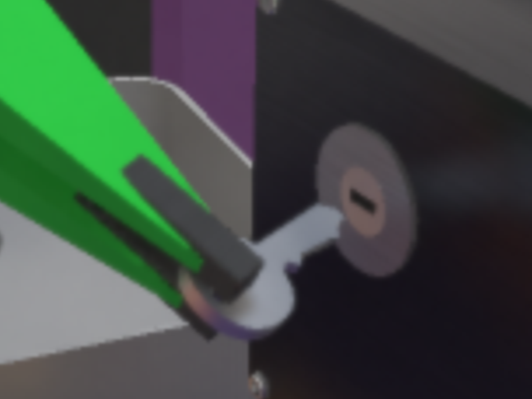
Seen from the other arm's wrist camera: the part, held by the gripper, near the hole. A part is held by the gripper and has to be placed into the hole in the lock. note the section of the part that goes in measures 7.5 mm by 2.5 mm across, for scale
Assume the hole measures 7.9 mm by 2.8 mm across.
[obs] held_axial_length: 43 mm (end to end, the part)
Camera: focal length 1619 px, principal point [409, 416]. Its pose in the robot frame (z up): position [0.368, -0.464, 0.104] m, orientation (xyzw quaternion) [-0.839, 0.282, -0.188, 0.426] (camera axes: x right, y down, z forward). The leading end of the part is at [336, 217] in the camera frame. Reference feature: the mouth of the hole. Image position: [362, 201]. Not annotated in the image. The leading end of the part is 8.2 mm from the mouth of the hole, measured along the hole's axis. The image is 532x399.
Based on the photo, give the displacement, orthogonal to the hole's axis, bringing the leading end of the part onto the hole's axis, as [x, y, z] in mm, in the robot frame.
[0.0, 2.5, -0.1]
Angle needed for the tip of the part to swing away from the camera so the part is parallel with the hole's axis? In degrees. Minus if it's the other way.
-19
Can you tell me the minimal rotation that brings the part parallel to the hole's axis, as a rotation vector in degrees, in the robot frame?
[0, -1, -22]
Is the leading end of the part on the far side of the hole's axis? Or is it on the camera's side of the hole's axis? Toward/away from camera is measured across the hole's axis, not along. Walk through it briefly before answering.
Tip at [336, 217], hole at [362, 201]
Gap along the axis ≈ 8.2 mm
Pushed straight in, it lands at [371, 206]
Its miss has a component of 6.4 px towards the camera
Scale that way ≈ 3.02 px/mm
Offset = 6.4 / 3.02 = 2.1 mm
Answer: Camera's side
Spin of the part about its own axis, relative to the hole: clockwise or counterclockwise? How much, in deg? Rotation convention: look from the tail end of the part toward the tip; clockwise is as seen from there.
Unclear from this view: probably between 56 degrees clockwise and 19 degrees clockwise. I'd look again from closer, or from another side.
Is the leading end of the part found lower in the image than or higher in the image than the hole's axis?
Lower
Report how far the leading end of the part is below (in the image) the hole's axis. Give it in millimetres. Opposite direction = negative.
1.4
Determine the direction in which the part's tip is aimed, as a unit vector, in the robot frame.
[0.93, 0.37, -0.02]
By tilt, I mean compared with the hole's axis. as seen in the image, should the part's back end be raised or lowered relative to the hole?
it should be raised.
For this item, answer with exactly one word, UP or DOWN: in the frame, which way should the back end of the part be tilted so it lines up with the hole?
UP
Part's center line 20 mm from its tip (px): [278, 257]
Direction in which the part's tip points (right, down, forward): [0.48, -0.45, 0.75]
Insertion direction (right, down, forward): [0.77, -0.31, 0.56]
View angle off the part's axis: 39 degrees
